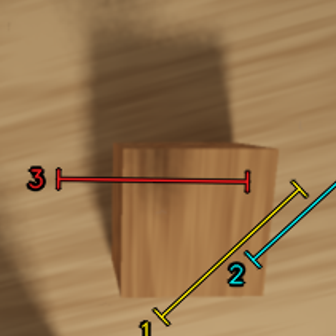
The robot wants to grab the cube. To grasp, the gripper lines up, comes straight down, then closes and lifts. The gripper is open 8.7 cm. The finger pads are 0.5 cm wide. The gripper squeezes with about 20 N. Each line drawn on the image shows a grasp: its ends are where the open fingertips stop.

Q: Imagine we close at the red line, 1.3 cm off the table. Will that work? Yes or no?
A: Yes
